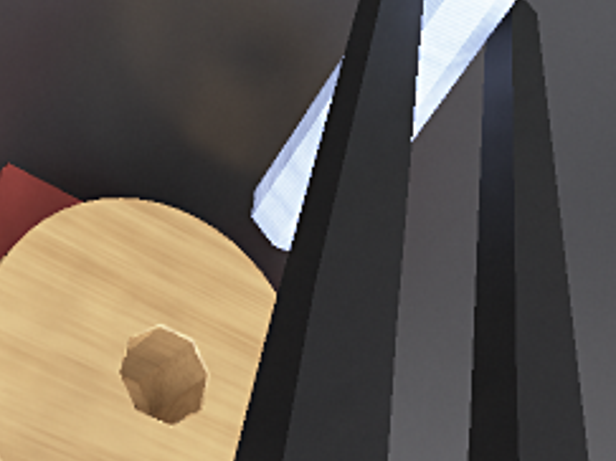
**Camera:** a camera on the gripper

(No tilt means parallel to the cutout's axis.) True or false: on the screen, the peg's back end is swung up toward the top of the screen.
True

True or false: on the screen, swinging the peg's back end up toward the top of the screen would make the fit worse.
True

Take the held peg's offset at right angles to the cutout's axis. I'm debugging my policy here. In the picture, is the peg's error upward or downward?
Upward
